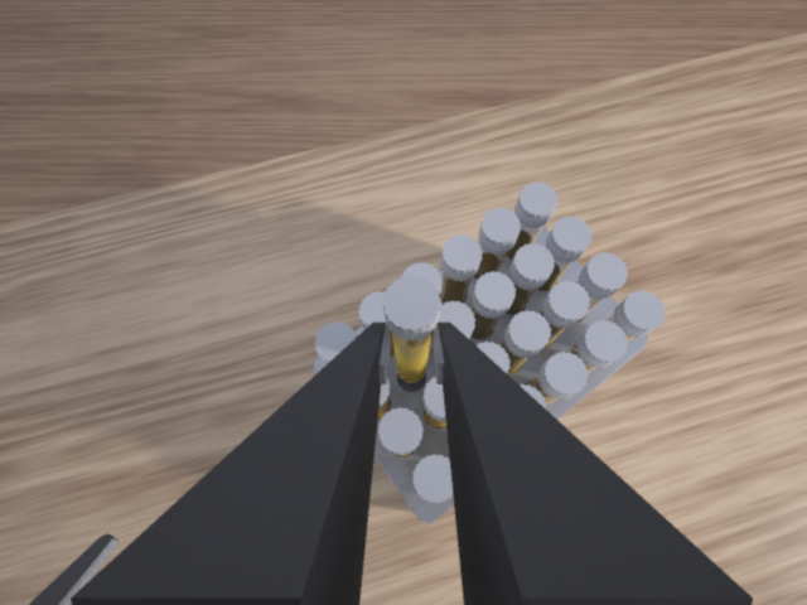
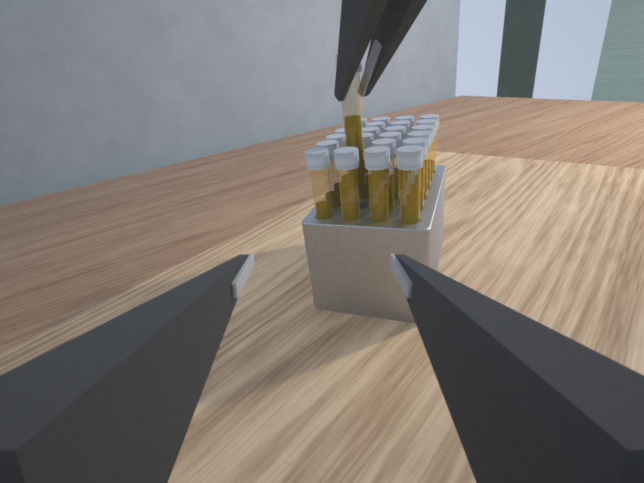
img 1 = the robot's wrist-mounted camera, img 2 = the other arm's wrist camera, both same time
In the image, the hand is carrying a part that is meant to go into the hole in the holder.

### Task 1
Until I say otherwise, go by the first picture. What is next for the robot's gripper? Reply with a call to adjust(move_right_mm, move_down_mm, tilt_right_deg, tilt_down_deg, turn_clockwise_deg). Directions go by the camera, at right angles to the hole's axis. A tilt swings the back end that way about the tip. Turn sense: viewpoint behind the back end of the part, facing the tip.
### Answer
adjust(0.0, 0.3, 0, 0, 0)
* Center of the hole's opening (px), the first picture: [411, 377]
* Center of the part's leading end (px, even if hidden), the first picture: [411, 368]
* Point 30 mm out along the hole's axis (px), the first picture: [411, 357]
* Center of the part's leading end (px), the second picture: [357, 184]
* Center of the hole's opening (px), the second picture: [359, 205]
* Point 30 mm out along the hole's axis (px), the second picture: [355, 154]
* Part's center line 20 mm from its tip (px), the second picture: [354, 148]
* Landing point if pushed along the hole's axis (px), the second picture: [358, 205]
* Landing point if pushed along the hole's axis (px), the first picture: [411, 376]
